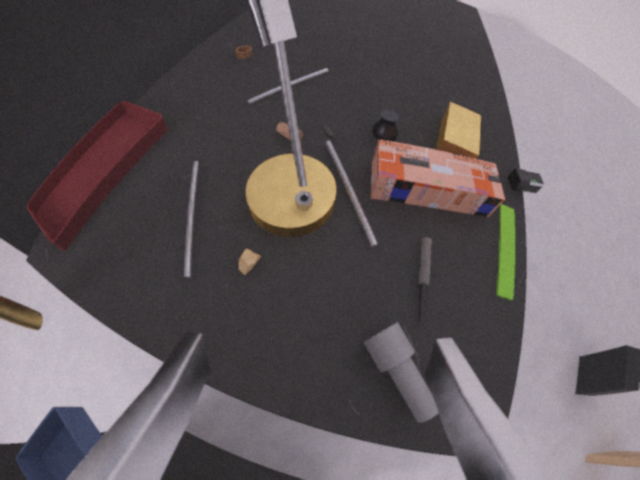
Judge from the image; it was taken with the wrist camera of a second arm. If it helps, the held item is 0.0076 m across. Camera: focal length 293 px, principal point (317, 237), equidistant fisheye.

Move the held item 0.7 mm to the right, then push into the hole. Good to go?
Not yet. Tilt the held item's tail end 8.7° to the right and 29.1° nearer to the camera, pivoting on its lower end. Then make that move, and guide it straight in.
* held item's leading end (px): (303, 185)
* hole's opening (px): (304, 197)
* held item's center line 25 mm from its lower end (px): (298, 158)
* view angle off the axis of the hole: 33.7°
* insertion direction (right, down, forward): [-0.04, 0.44, 0.90]
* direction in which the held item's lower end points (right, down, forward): [0.13, 0.81, 0.57]
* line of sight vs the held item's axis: 65.6°
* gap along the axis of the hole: 19.1 mm
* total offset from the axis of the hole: 0.8 mm
